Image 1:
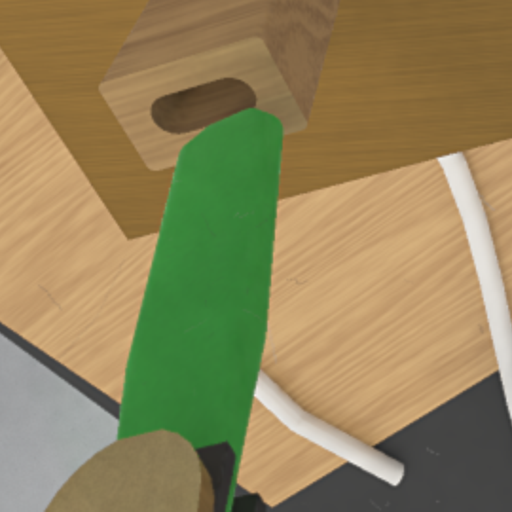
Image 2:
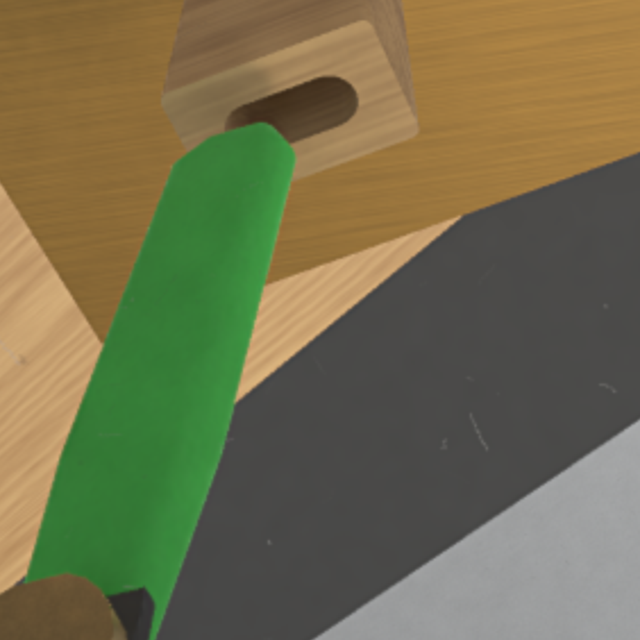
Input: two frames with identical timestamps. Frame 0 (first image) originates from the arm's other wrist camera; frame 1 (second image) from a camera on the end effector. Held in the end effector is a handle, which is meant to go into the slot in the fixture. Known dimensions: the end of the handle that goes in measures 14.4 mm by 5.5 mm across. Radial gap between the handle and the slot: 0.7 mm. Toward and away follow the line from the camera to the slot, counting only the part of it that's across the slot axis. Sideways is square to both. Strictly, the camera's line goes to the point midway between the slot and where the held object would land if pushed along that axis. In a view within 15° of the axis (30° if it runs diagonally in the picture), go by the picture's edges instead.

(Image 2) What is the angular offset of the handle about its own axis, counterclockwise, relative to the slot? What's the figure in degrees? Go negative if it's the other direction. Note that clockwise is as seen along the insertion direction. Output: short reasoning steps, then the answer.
Across its leading end, its midline runs from [206, 150] to [275, 131]
Matched to the slot, that would run from [206, 149] to [276, 131]
So it's rolled about 2° counterclockwise
Final answer: 2

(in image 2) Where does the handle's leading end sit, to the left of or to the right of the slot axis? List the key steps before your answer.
Leading end at [240, 140], slot at [291, 115]
Gap along the axis ≈ 4.1 mm
Pushed straight in, it lands at [243, 119]
Its miss has a component of 47.5 px left
Scale that way ≈ 8.96 px/mm
Offset = 47.5 / 8.96 = 5.3 mm
Final answer: left

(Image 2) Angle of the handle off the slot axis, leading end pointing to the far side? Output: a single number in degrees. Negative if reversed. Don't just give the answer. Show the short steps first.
If it were straight, the handle would be seen about 35° from end-on
It's seen about 43° from end-on
Its rear end leans 43 - 35 = 8° to the far side, so its leading end points to the near side
Final answer: -8

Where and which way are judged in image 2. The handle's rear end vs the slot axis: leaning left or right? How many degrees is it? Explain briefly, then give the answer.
Leading end at [240, 140]
30 mm back along its center line: [165, 374]
If it were straight, that would be at [217, 347]
The difference has a component of 50.7 px left
At about 11.81 px/mm, that's 50.7 / 11.81 = 4.3 mm
Its rear end leans asin(4.3 / 30) = 8° that way, so its leading end points right
Final answer: 8° left
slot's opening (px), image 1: [203, 106]
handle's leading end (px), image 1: [234, 126]
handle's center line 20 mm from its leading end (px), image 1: [216, 228]
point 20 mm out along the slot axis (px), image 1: [157, 216]
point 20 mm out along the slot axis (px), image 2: [285, 233]
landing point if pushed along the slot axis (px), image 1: [241, 106]

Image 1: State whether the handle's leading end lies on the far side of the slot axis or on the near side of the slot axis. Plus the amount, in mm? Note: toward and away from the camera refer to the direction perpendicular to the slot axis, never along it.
2.2 mm to the near side

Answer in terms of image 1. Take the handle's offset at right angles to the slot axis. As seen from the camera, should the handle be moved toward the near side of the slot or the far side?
far

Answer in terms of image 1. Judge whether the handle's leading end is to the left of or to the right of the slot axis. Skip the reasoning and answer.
right

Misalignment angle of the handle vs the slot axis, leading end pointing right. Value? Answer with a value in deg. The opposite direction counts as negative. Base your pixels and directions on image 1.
-6
